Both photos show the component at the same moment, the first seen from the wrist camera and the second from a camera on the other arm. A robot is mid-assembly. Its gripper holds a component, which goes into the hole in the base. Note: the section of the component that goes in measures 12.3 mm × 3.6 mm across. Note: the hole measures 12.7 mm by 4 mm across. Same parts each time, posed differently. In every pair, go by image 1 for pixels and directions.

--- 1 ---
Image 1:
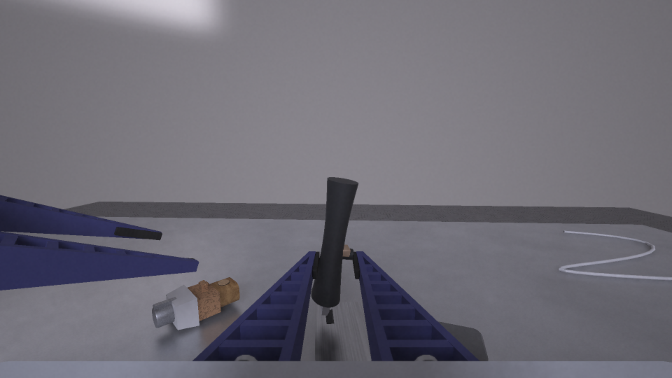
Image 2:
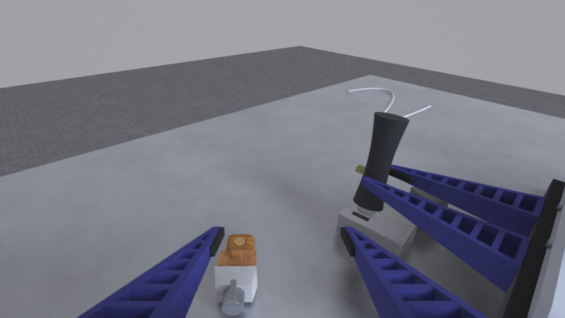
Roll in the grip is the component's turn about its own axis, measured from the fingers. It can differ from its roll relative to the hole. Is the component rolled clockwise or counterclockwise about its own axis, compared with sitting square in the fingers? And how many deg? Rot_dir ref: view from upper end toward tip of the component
Counterclockwise, 9 deg
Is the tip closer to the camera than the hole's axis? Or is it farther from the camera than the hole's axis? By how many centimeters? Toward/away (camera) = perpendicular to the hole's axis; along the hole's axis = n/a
Closer, 0.42 cm
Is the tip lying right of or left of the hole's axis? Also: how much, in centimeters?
Left, 0.32 cm
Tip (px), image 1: (323, 309)
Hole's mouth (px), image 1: (329, 316)

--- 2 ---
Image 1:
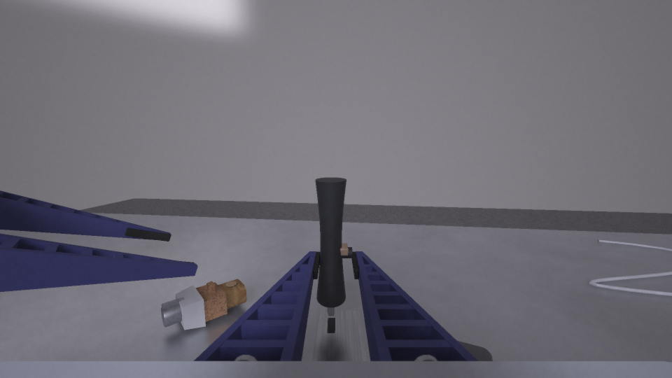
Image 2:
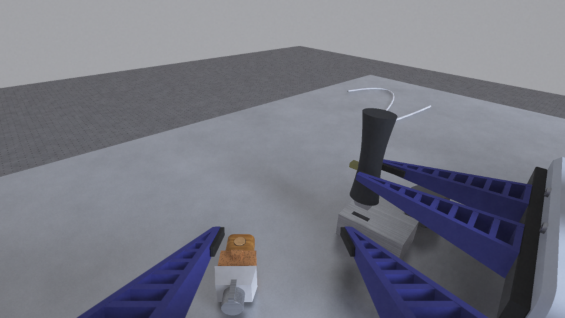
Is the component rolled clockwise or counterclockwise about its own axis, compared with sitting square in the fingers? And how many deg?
0 deg
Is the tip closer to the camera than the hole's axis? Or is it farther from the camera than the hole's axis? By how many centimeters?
0.00 cm
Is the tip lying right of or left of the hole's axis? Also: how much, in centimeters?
0.00 cm
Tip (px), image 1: (331, 310)
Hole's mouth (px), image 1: (331, 325)

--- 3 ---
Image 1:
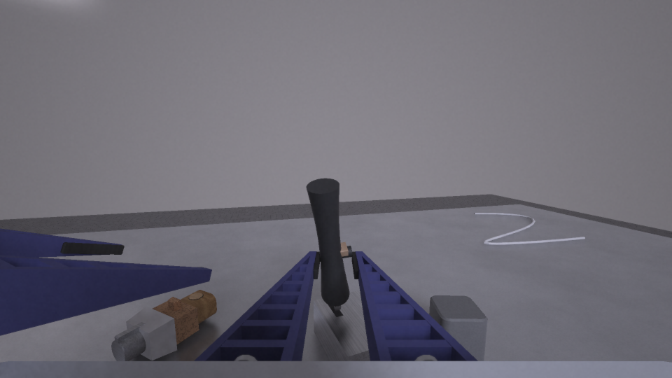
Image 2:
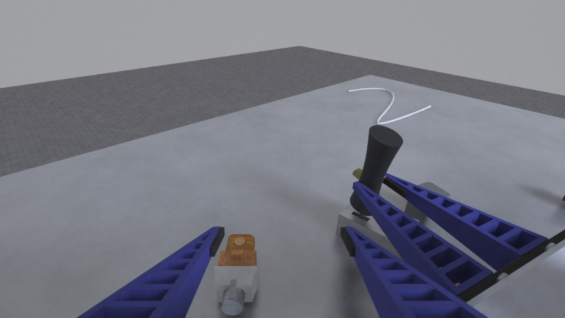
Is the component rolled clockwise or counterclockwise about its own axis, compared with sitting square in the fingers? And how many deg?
Counterclockwise, 8 deg
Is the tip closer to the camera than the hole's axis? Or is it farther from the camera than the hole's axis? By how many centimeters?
Farther, 0.15 cm
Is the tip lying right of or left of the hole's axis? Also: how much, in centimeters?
Right, 0.07 cm
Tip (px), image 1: (336, 303)
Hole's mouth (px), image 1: (335, 309)
